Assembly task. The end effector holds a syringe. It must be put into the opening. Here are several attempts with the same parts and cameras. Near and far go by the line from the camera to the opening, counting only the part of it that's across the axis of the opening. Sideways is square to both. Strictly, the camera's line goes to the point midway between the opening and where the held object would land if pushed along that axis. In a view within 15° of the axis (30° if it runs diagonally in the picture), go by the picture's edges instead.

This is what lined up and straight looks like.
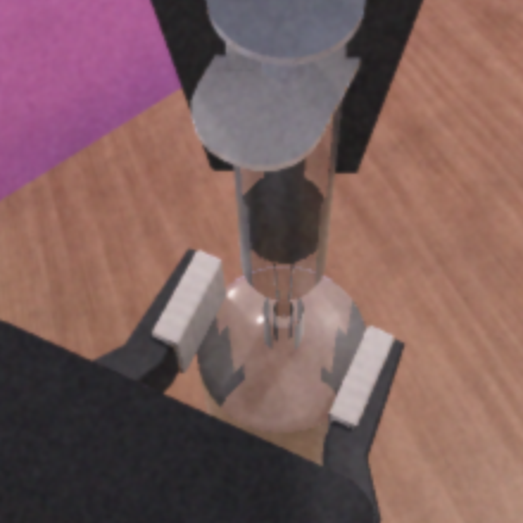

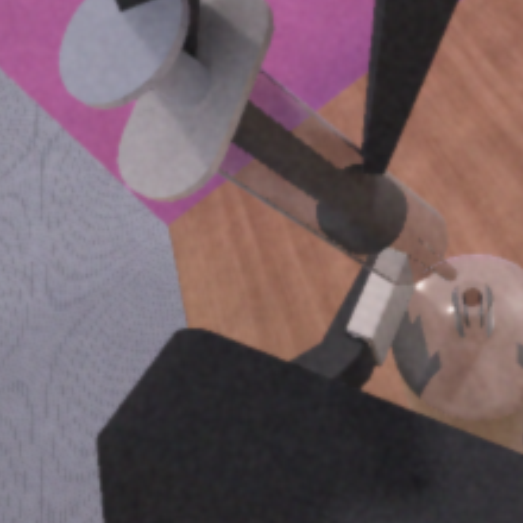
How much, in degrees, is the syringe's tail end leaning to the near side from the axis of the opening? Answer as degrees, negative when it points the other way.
+0.5
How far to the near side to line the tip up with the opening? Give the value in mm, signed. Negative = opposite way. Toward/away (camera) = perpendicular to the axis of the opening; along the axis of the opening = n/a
0.0
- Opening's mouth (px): (472, 297)
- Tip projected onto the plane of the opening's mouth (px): (453, 299)

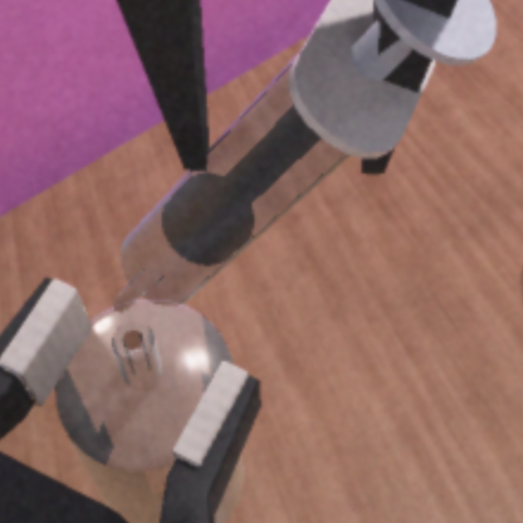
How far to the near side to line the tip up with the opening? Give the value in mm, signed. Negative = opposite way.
+2.4
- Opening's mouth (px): (132, 339)
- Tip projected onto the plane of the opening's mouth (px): (127, 329)

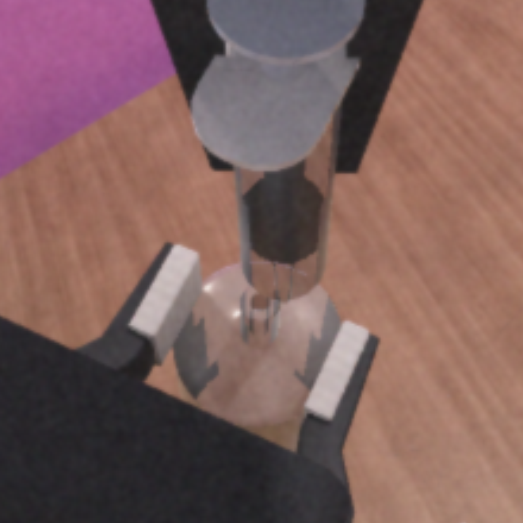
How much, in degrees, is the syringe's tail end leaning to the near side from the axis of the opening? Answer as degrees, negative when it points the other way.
+0.1
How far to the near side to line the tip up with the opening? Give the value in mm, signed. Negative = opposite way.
-1.6
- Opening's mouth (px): (260, 301)
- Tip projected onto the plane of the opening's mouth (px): (282, 310)

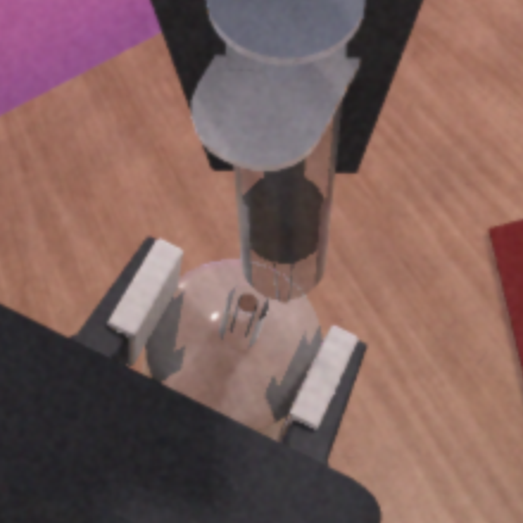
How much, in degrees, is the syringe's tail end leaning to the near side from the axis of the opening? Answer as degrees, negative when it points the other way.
+2.4
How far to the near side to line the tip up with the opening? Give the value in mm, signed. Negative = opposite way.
+3.5
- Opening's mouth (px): (248, 302)
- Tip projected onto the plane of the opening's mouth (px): (283, 297)

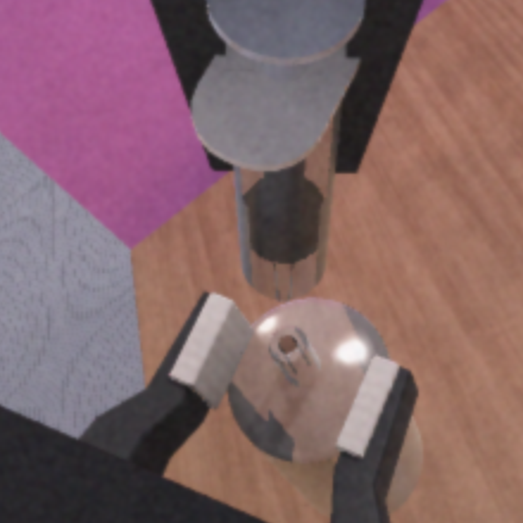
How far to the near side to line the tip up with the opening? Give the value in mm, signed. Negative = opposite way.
+2.2
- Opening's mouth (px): (287, 344)
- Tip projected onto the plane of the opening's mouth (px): (299, 324)

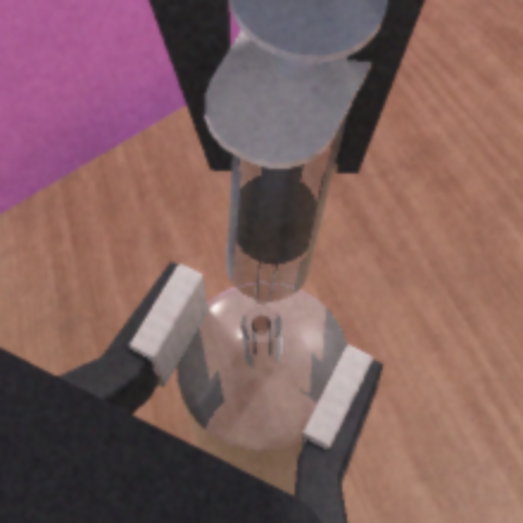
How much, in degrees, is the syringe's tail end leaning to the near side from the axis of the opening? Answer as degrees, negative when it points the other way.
+0.5
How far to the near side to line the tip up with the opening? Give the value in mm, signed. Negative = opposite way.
+2.6
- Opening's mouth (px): (261, 324)
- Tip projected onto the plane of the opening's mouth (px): (263, 312)

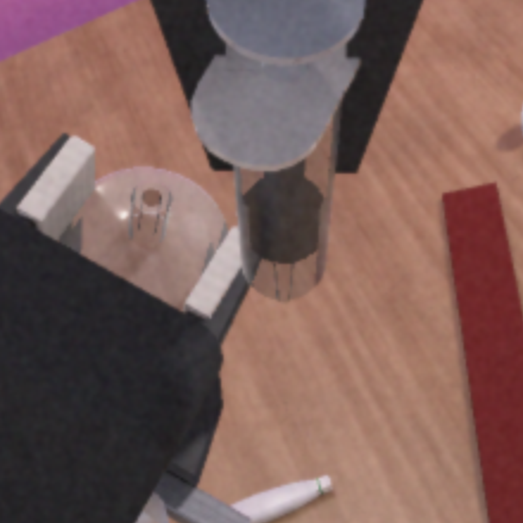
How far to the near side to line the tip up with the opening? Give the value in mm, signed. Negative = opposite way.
-14.9
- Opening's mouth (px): (151, 197)
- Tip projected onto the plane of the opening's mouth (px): (280, 303)
